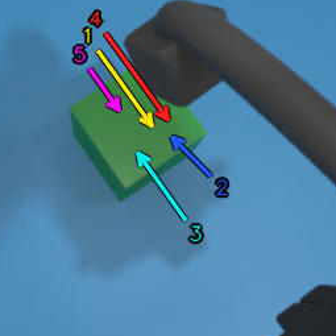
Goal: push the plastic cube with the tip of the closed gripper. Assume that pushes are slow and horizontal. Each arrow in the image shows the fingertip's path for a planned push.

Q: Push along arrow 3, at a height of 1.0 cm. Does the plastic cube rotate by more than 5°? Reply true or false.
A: false
